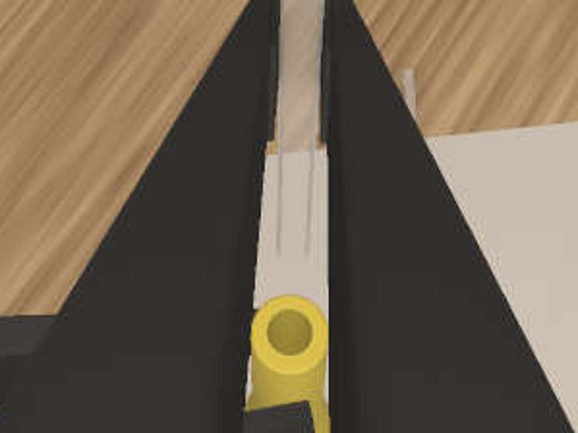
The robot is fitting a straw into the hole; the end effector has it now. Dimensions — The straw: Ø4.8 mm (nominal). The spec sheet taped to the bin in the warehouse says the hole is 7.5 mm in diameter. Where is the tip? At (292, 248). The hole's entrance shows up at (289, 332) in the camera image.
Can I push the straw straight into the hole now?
Yes. It's lined up and straight, so push it straight in.
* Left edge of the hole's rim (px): (267, 330)
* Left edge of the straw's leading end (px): (276, 247)
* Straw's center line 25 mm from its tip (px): (296, 154)
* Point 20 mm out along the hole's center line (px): (292, 275)
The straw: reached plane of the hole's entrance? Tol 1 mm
No
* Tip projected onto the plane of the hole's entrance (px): (289, 332)
